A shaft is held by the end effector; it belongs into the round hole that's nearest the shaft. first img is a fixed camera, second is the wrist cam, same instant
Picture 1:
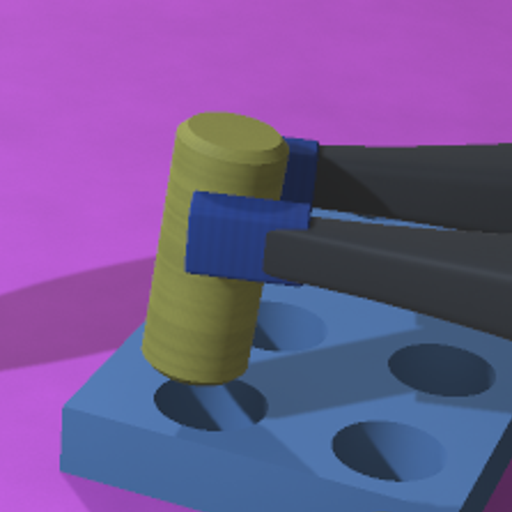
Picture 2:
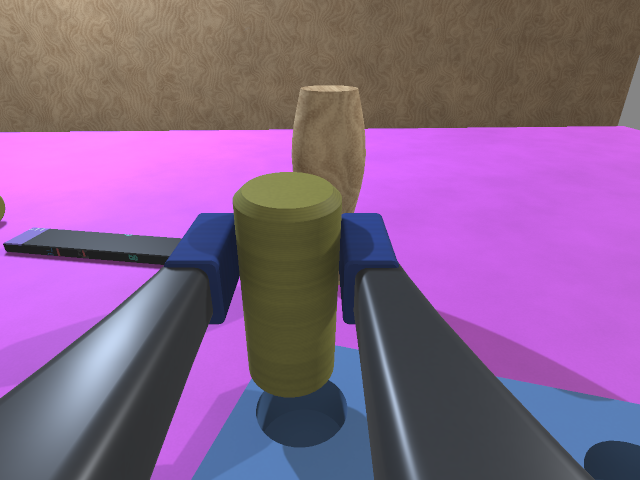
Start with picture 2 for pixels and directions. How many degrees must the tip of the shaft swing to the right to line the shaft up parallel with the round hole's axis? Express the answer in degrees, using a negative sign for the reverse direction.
1
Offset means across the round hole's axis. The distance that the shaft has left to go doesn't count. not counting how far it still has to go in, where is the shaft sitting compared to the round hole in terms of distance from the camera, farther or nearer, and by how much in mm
farther, 4.8 mm
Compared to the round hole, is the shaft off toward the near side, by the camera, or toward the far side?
Toward the far side, 4.8 mm.
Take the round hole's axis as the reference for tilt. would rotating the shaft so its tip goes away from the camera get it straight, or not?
no
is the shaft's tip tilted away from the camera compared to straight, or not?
yes
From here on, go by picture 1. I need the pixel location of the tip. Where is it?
(193, 364)
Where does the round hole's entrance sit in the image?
(211, 402)
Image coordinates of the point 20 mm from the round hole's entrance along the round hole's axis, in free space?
(219, 321)
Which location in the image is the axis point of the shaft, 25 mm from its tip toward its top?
(211, 260)
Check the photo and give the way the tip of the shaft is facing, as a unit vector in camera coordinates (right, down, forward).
[-0.18, 0.82, 0.55]
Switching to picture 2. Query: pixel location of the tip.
(291, 367)
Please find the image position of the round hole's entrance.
(301, 407)
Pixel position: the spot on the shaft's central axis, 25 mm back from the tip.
(290, 296)
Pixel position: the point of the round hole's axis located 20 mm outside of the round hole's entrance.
(300, 351)
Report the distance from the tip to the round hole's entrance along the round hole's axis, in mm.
10.5
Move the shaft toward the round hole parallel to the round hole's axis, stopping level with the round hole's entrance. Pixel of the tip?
(292, 394)
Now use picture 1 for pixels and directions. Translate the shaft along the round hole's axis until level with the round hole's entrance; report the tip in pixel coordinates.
(189, 405)
